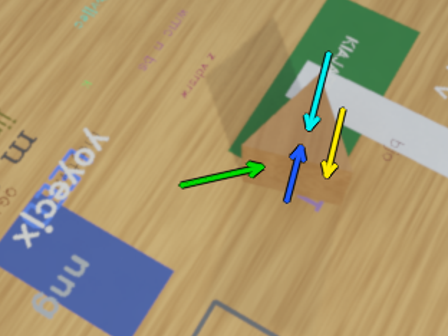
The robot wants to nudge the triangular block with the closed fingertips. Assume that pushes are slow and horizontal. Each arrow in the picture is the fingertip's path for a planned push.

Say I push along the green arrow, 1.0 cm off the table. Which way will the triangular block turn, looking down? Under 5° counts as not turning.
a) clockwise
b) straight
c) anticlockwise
b
